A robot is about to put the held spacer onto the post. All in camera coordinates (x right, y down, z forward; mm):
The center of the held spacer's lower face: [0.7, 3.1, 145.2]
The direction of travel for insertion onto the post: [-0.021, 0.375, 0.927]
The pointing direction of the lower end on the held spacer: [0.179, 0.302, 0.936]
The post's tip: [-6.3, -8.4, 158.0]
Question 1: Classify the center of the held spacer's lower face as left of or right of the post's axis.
Right
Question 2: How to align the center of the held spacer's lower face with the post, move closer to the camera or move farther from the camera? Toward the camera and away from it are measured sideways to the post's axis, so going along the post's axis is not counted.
Farther
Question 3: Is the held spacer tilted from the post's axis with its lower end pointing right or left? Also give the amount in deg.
Right, 12°
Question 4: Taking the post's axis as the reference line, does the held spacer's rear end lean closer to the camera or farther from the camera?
Closer
